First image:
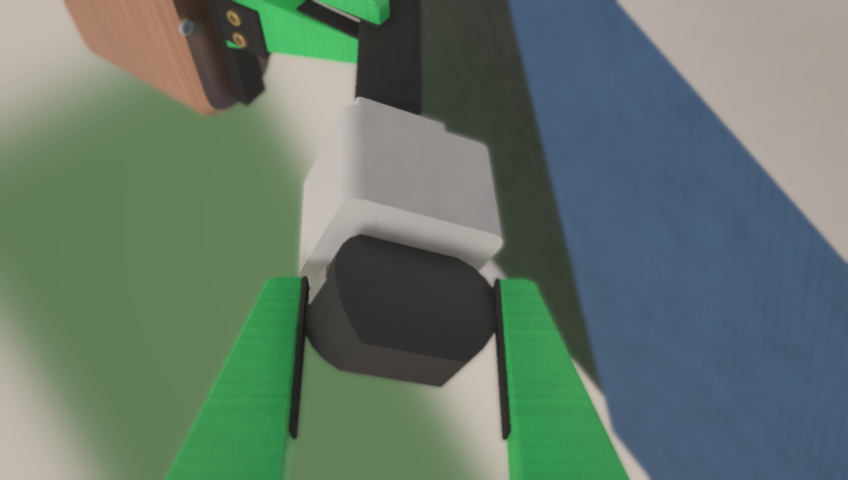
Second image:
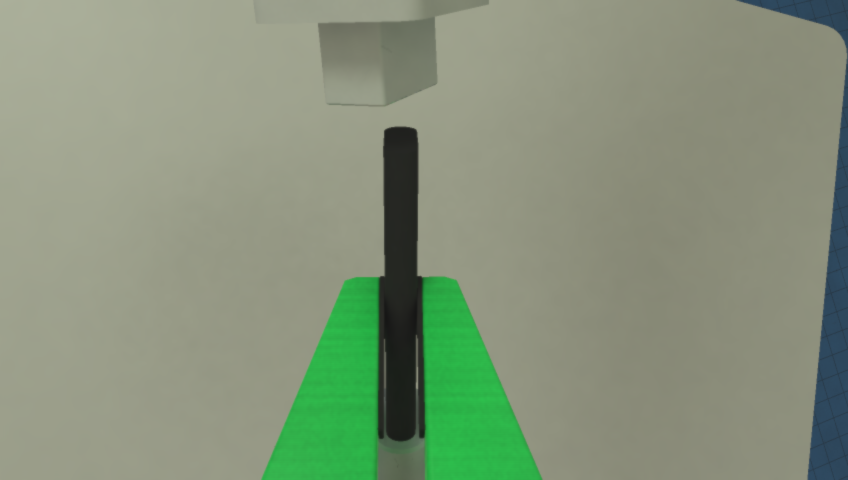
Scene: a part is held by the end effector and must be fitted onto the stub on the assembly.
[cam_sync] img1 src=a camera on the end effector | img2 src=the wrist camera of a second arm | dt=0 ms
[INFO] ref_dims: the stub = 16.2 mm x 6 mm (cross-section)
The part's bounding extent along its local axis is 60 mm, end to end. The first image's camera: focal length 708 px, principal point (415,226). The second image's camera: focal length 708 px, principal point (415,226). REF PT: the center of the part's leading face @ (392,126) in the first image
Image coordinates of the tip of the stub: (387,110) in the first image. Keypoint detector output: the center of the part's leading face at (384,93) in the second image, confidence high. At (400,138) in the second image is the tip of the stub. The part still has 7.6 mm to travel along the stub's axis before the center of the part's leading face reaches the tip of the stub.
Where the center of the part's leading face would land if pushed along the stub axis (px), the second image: (385,136)
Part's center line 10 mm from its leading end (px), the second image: (380,33)
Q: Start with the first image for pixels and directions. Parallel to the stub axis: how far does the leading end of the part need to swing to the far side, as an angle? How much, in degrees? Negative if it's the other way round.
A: -3.7
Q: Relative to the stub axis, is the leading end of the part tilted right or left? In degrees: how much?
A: 2.8 deg left
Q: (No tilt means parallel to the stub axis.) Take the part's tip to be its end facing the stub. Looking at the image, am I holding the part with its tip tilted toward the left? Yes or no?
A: Yes
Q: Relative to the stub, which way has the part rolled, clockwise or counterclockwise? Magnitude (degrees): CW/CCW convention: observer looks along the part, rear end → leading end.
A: 26.3 deg clockwise
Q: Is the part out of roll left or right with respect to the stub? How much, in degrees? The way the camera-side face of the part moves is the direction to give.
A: 26.3 deg right
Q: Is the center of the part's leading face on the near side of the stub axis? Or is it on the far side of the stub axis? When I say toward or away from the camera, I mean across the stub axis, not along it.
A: Near side
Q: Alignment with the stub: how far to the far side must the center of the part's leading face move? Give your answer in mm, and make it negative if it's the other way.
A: 3
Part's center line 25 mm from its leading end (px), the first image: (396,211)
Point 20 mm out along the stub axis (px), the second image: (400,20)
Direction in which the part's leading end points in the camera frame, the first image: [-0.05, -0.78, 0.62]
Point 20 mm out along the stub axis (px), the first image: (386,176)
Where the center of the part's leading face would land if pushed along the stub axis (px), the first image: (392,102)
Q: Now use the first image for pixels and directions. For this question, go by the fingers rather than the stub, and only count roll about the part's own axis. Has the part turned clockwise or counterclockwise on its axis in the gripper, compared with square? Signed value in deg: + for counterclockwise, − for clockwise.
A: -24.3
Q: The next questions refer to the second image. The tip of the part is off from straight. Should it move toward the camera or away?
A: away
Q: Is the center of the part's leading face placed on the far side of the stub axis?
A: Yes
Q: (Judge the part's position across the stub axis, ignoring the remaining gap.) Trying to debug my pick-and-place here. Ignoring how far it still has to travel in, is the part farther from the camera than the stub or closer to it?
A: Farther
